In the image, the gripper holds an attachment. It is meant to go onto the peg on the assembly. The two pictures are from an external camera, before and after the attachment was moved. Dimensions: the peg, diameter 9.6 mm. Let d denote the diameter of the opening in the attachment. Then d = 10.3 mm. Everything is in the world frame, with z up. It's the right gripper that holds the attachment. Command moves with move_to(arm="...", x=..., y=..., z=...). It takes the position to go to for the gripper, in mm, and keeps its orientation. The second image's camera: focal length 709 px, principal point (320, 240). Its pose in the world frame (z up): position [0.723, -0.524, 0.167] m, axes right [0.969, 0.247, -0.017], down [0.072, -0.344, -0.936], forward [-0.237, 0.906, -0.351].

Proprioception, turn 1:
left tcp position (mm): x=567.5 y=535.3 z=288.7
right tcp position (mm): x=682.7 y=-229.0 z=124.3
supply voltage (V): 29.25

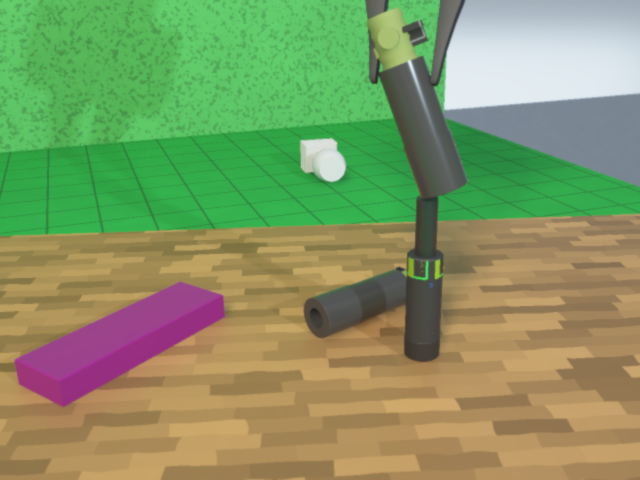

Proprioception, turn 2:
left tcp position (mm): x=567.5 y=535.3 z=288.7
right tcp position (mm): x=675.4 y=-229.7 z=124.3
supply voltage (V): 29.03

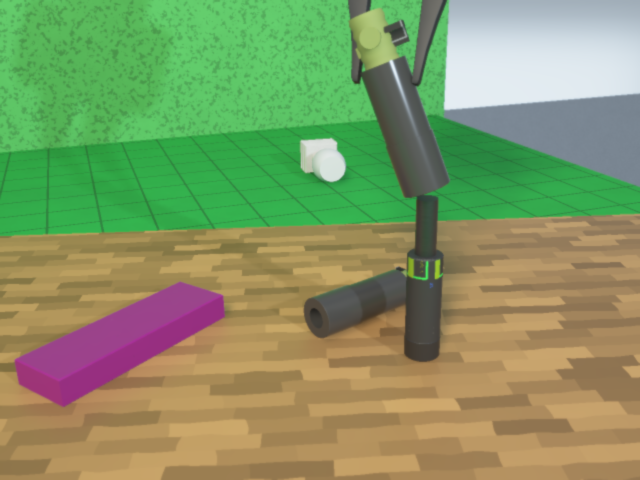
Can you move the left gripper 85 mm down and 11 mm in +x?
move_to(arm="left", x=578.5, y=535.3, z=203.7)
